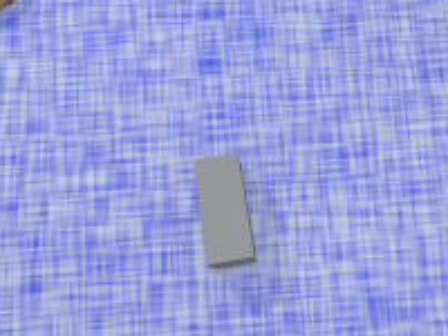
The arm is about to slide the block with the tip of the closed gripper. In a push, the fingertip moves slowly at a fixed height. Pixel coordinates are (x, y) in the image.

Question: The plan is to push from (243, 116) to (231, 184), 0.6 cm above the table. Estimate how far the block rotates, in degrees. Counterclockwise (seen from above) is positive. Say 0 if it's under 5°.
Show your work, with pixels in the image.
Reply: In the image, it goes mostly down.
The center of mass is at (225, 212).
The push's line passes through the center of mass.
Pushing down, through the center of mass, slides it with almost no turn.
Answer: 0
